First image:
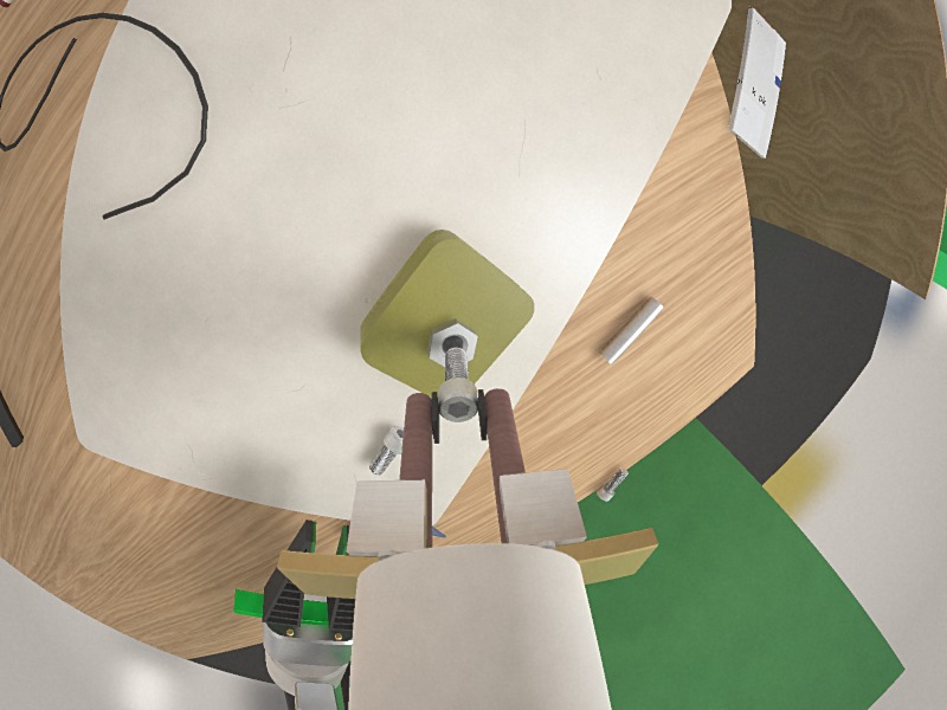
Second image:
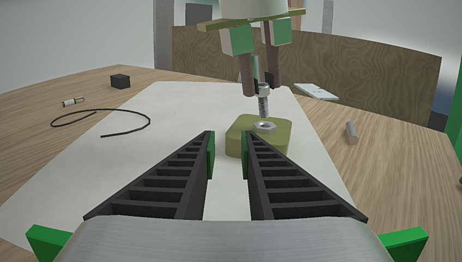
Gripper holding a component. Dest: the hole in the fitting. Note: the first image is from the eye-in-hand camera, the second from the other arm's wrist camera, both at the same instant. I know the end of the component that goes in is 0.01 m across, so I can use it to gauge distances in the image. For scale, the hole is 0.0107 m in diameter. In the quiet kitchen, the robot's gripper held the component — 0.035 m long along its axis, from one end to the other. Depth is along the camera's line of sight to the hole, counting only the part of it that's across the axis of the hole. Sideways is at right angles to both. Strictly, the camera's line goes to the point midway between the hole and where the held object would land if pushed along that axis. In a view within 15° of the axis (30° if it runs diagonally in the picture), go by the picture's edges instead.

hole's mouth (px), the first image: (453,347)
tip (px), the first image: (455,355)
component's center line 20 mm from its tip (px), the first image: (457,384)
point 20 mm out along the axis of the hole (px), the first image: (464,369)
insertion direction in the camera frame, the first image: [-0.28, -0.50, 0.82]
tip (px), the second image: (264,116)
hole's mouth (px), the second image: (264,124)
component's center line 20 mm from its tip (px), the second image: (262,98)
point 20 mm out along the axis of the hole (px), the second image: (266,106)
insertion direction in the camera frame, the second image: [-0.03, 0.91, 0.40]
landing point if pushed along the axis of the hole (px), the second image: (263,124)
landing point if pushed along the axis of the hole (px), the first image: (451,345)
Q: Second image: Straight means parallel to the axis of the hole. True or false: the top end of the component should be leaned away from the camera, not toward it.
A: True
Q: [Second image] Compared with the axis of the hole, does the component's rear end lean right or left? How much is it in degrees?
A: 8 degrees left
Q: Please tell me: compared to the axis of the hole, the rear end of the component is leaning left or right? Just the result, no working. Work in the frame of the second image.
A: left
